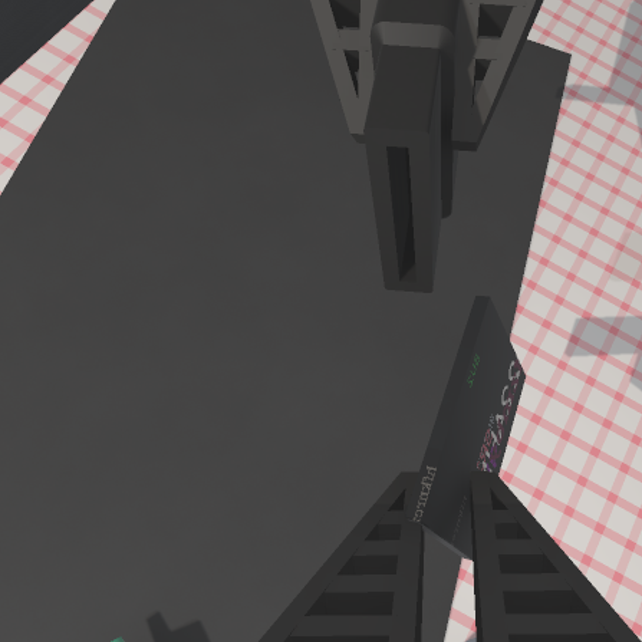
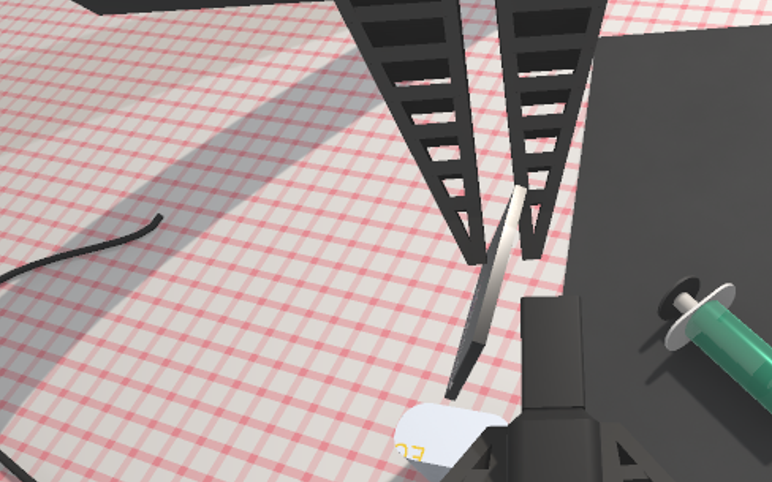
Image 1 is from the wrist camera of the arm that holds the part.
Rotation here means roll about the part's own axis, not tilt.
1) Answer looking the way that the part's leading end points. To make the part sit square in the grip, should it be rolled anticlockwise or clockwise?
Clockwise
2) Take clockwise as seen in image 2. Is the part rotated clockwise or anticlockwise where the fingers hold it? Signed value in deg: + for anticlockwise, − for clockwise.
-19
